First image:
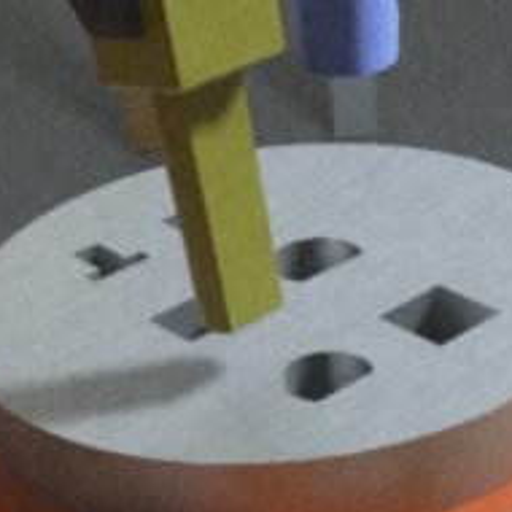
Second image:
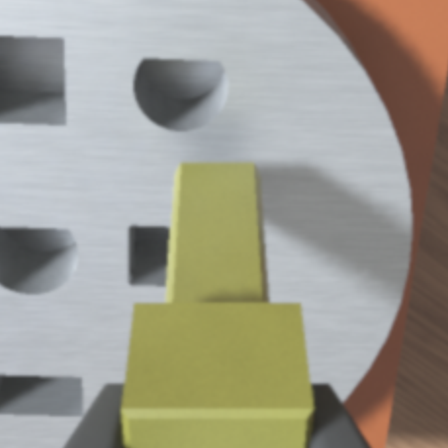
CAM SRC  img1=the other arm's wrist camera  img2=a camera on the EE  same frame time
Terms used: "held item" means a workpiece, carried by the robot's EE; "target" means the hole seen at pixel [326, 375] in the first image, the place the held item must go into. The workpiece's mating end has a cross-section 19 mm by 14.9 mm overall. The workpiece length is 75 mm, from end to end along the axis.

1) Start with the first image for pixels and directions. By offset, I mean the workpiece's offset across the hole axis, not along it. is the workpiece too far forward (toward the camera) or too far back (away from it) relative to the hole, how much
too far back, 8 mm

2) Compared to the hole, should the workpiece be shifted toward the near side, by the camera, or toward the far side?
Toward the near side, 8 mm.

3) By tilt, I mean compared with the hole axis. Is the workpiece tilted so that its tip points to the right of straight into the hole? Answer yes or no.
yes

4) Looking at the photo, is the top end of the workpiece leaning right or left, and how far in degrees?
Left, 5°

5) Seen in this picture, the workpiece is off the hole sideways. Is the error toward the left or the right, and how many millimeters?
Toward the left, 17 mm

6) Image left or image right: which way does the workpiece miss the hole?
Image left

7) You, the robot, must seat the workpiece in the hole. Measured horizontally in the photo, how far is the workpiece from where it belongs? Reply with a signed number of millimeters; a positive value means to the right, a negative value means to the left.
-17 mm

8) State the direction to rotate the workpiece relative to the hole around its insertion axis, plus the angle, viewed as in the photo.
clockwise, 3°

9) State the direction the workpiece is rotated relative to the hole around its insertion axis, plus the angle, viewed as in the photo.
counterclockwise, 3°

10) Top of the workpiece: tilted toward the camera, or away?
Away
